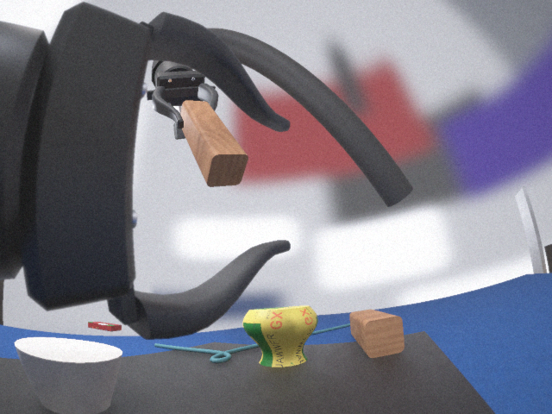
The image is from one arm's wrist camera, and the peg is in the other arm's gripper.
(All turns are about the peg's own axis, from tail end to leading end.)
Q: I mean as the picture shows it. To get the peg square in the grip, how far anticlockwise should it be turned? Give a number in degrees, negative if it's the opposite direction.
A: +8

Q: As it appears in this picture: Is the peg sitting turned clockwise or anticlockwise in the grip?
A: clockwise

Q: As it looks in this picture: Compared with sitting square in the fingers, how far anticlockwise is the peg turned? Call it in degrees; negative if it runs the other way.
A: -8

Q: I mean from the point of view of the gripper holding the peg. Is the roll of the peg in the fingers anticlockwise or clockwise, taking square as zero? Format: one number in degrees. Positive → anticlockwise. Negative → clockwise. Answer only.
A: +8
